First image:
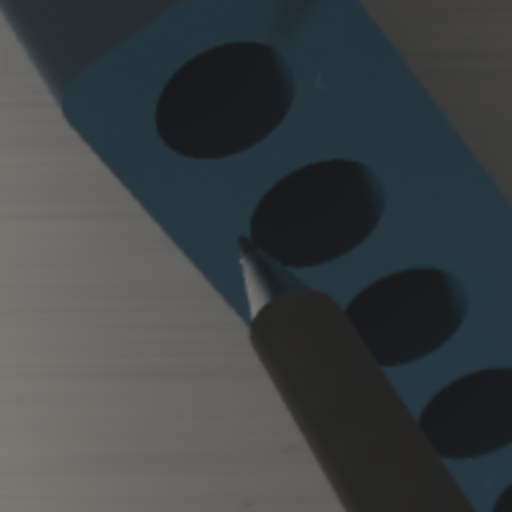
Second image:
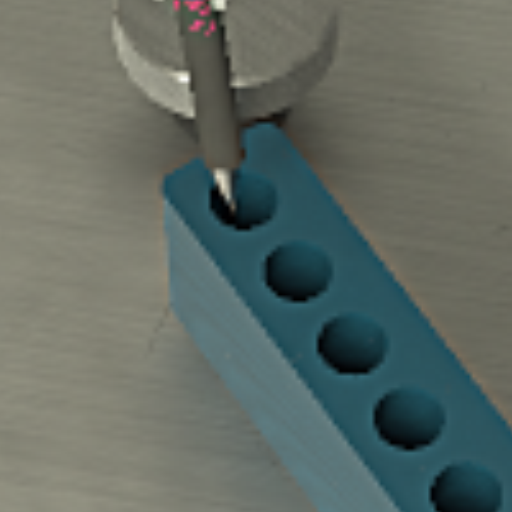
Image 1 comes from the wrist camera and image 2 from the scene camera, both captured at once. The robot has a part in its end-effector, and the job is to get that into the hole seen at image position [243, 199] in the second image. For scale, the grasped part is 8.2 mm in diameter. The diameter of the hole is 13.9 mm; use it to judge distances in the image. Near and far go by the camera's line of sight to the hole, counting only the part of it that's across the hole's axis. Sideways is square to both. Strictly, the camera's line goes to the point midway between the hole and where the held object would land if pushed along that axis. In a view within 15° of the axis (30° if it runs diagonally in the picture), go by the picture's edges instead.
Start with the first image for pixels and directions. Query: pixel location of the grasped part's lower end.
(241, 238)
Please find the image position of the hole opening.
(224, 101)
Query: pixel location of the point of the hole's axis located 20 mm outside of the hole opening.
(305, 209)
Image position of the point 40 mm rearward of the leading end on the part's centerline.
(387, 476)
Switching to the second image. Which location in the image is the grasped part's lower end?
(233, 209)
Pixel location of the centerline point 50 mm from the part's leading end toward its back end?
(204, 41)
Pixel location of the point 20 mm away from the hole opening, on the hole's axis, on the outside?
(242, 144)
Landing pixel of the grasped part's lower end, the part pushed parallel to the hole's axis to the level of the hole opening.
(234, 239)
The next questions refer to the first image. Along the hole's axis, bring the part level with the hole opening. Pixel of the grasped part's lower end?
(200, 179)
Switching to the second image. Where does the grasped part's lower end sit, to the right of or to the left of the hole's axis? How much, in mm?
left, 2.1 mm
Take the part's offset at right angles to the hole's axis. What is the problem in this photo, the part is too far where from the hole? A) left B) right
A
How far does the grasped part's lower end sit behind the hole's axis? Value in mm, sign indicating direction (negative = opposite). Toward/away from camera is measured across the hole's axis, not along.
-9.1
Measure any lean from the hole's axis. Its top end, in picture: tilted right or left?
left
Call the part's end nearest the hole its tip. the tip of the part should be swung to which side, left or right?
left
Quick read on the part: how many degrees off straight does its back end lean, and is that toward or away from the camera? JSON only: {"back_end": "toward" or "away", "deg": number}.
{"back_end": "away", "deg": 6}
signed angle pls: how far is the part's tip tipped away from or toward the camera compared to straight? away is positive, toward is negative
-6°
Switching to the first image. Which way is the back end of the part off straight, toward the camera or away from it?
Toward the camera, by 8°.
